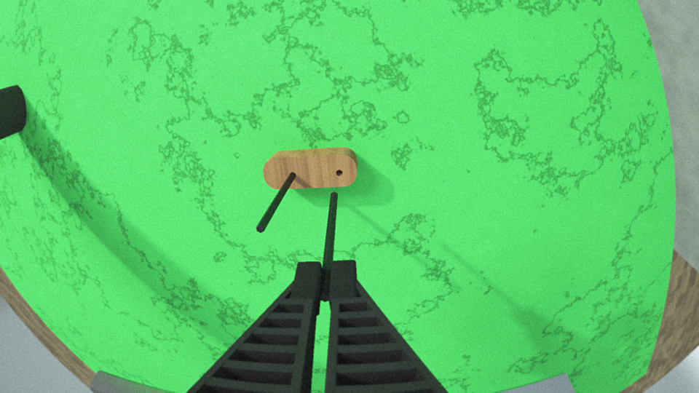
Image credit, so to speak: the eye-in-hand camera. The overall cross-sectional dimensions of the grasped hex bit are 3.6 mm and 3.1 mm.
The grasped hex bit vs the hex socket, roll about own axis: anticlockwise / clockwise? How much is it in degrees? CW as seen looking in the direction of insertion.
Hard to tell from this view: probably between 17 degrees clockwise and 21 degrees anticlockwise. I'd look again from closer, or from another side.
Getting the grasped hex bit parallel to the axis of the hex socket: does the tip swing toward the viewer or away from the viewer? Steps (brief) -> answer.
If it were straight, the grasped hex bit would be seen about 25° from end-on
It's seen about 28° from end-on
Its tail end leans 28 - 25 = 3° away from the viewer, so its tip points toward the viewer
Answer: Away
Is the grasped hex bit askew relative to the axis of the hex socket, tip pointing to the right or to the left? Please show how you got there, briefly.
Tip at x=334, y=194
50 mm back along its center line: x=327, y=268
If it were straight, that would be at x=319, y=261
The difference has a component of 9.7 px to the right
At about 3.23 px/mm, that's 9.7 / 3.23 = 3.0 mm
Its tail end leans asin(3.0 / 50) = 3° that way, so its tip points to the left
Answer: Left
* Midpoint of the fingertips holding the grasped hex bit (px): x=327, y=268
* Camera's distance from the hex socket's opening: 16.4 cm
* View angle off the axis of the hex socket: 21 degrees
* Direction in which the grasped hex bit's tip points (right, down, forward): [0.00, -0.47, 0.88]
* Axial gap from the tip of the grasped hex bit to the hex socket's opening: 28.8 mm
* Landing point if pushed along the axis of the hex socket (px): x=339, y=173
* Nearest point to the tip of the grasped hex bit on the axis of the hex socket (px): x=334, y=194
